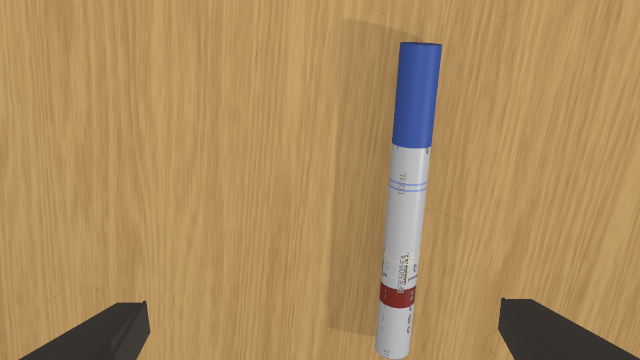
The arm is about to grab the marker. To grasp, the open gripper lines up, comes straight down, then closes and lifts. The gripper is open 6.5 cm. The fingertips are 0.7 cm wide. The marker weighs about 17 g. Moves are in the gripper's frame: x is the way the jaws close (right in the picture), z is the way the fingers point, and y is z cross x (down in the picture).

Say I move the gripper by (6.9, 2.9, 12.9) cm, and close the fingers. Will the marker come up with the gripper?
No.
